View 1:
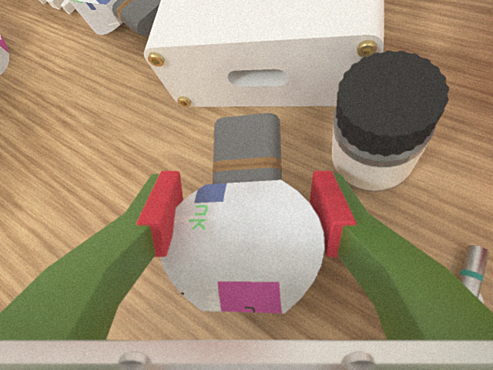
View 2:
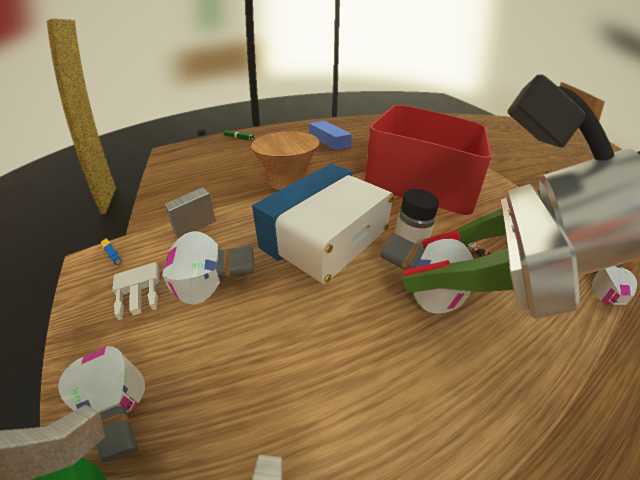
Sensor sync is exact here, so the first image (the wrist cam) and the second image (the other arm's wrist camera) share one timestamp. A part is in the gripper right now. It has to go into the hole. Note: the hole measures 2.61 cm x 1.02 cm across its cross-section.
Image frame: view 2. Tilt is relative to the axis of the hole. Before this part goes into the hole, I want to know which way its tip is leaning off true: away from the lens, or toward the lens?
Toward the lens
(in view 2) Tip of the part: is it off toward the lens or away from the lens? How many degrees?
Toward the lens, 10°
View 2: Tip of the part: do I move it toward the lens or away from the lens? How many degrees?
Away from the lens, 10°
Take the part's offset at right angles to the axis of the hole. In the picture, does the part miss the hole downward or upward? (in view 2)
It misses upward in the picture.
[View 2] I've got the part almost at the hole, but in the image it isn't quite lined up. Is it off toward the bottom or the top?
top
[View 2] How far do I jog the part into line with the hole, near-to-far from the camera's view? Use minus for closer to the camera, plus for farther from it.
+2.9 mm
